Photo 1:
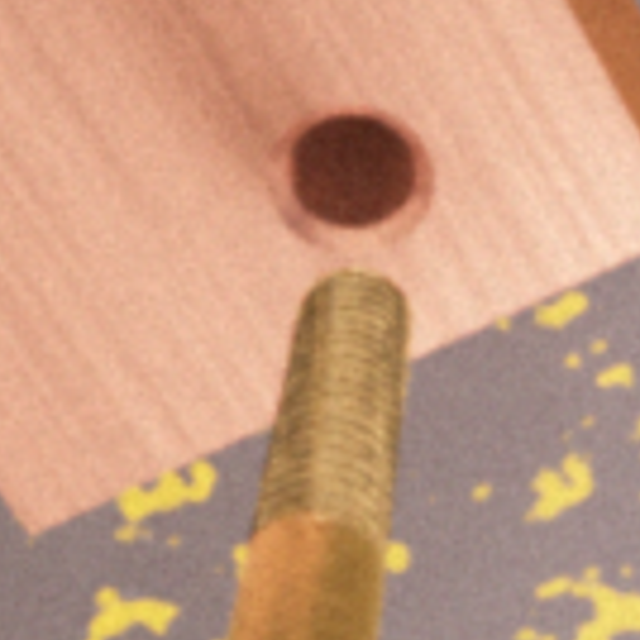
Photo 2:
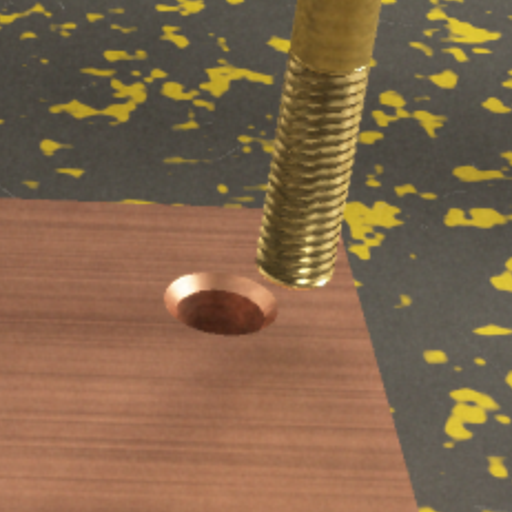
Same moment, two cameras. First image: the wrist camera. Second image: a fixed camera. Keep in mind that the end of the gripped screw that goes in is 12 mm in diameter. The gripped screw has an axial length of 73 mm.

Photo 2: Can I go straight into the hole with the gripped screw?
No. Shift the gripped screw 10.1 mm left and 2.1 mm away from the camera. Then push it straight in.

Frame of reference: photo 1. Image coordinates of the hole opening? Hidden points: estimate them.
(350, 180)

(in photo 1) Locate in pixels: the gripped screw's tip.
(356, 314)

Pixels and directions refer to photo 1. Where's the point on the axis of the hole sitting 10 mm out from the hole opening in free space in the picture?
(342, 228)

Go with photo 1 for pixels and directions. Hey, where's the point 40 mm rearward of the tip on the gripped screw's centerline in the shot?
(310, 596)

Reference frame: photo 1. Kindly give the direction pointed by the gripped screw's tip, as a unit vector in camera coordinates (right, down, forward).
[0.02, -0.36, 0.93]

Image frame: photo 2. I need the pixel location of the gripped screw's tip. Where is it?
(293, 269)

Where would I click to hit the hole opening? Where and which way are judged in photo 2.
(221, 303)

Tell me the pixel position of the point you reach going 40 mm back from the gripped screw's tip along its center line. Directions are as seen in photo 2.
(333, 35)

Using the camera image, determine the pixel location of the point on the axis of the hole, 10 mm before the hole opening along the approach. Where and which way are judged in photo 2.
(228, 247)

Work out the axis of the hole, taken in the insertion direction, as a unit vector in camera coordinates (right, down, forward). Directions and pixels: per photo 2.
[-0.06, 0.89, 0.45]

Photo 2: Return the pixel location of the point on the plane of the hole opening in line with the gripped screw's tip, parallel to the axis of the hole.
(286, 320)

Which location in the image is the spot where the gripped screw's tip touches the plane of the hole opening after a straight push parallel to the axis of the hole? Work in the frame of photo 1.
(362, 268)

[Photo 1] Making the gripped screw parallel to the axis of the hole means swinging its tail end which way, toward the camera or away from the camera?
Toward

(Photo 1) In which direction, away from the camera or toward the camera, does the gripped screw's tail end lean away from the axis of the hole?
Away

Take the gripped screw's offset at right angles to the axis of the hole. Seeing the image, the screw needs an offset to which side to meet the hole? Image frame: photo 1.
The left

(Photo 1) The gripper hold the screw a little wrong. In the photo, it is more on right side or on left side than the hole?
Right side
